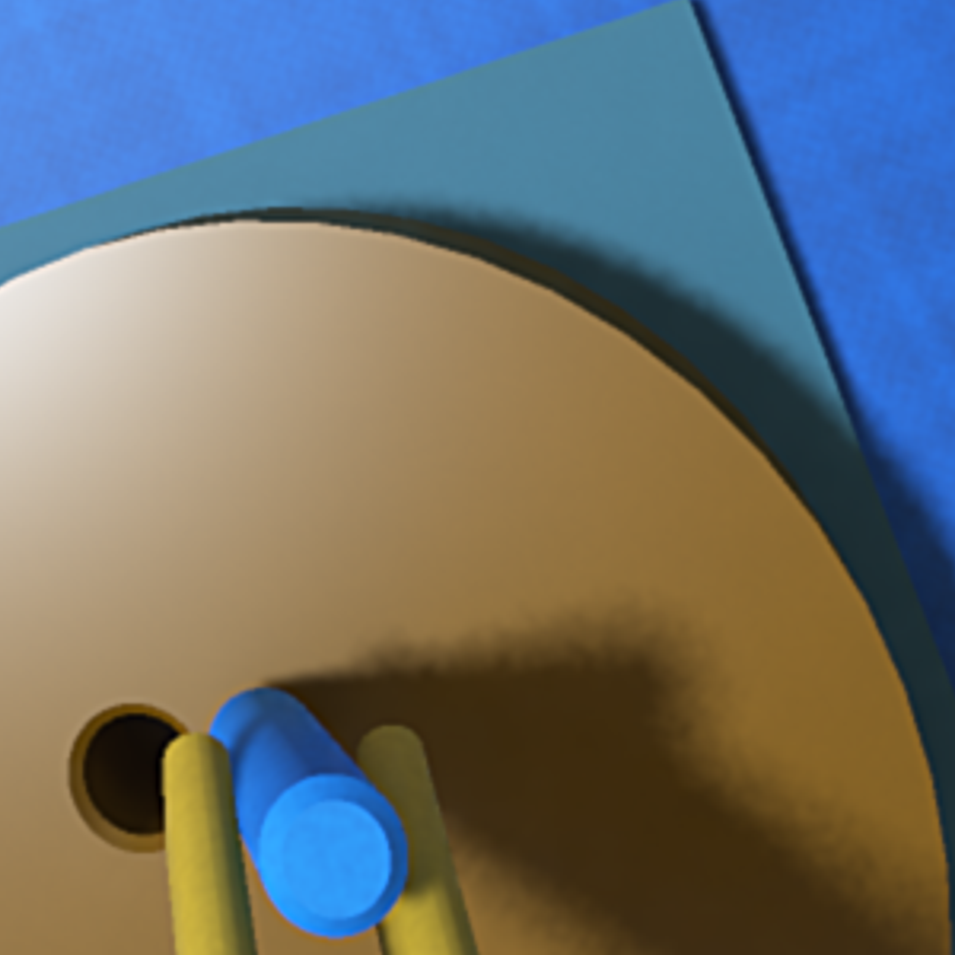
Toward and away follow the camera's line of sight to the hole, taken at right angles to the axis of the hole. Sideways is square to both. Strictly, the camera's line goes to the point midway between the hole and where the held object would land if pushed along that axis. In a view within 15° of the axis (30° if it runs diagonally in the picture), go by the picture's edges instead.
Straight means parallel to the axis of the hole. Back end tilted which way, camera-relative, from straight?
Toward the camera.
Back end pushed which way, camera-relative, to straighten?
Away from the camera.
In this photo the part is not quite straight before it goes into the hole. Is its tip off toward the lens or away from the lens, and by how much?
Away from the lens, 15°
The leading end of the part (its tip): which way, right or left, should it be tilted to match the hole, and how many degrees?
Right, 7°
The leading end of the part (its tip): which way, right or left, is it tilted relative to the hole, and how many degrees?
Left, 7°
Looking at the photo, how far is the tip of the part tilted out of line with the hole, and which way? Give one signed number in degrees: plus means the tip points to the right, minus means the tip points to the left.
-7°
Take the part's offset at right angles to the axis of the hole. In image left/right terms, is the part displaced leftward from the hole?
No
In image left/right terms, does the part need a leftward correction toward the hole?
Yes
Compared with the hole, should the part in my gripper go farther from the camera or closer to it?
It should go farther from the camera.
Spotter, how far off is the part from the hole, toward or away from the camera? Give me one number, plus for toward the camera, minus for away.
+8.0 mm
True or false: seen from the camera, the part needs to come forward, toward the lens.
False
